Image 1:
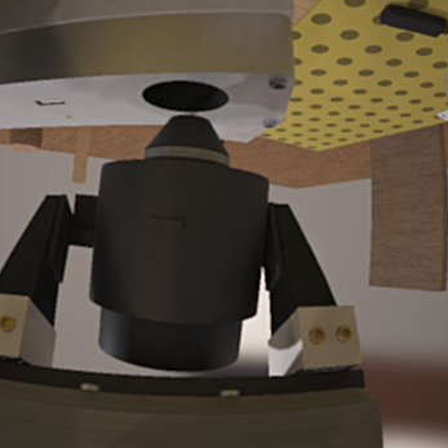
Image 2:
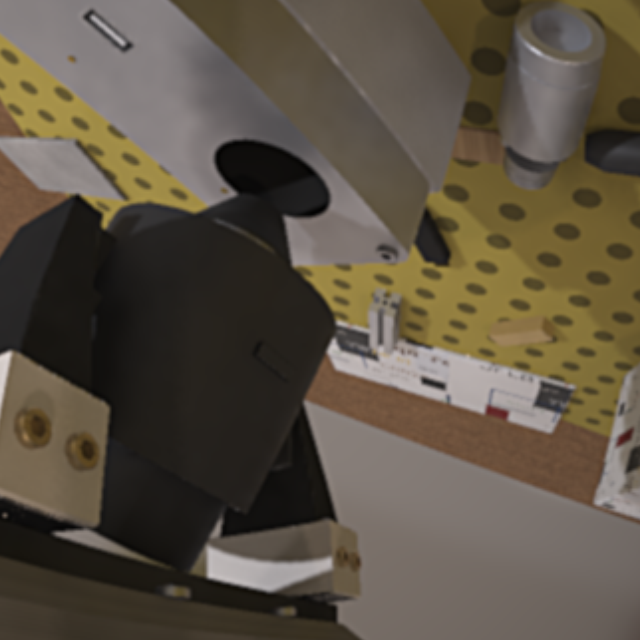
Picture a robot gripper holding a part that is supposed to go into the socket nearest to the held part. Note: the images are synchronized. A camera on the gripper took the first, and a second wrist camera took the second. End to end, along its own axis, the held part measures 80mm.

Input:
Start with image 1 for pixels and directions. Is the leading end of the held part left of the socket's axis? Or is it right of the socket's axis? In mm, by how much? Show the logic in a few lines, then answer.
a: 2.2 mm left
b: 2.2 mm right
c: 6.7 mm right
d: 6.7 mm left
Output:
Tip at (190, 120), socket at (185, 98)
Gap along the axis ≈ 8.0 mm
Pushed straight in, it lands at (191, 99)
Its miss has a component of 6.0 px right
Scale that way ≈ 2.79 px/mm
Offset = 6.0 / 2.79 = 2.2 mm
Final answer: b
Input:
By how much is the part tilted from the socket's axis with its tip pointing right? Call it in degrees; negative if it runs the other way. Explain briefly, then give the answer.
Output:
Tip at (190, 120)
50 mm back along its center line: (177, 262)
If it were straight, that would be at (182, 263)
The difference has a component of 5.1 px left
At about 2.94 px/mm, that's 5.1 / 2.94 = 1.7 mm
Its back end leans asin(1.7 / 50) = 2° that way, so its tip points right
Final answer: 2
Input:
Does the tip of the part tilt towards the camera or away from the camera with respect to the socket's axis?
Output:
towards
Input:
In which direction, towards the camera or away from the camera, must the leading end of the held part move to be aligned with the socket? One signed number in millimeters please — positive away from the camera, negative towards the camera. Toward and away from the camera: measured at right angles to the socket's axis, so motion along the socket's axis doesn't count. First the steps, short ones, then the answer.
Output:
Image 1: tip at (190, 120), socket at (185, 98)
Image 2: tip at (258, 212), socket at (271, 181)
Let g be the gap along the axis, d the offset away from image 1's camera, and s the offset to the right in image 1
s ≈ 2.2 mm
In image 1 it looks 8.0 mm out along the axis: 0.93 g + 0.37 d = 8.0
In image 2 it looks 0.6 mm across the axis (right is positive): -0.68 d + 0.74 s = 0.6
Solving: g = 8.0 mm, d = 1.5 mm
Final answer: -1.5
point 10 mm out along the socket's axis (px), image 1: (183, 124)
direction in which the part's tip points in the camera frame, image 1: [0.09, -0.99, 0.08]
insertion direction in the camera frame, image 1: [0.06, -0.99, 0.11]
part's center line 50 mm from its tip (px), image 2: (158, 394)
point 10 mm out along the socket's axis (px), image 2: (255, 213)
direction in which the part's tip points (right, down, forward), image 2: [0.48, -0.83, 0.28]
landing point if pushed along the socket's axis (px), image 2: (271, 186)
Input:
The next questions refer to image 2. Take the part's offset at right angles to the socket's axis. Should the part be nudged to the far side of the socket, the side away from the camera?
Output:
No
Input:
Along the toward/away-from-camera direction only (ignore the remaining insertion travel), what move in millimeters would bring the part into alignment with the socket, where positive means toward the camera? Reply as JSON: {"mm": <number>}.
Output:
{"mm": 2.6}
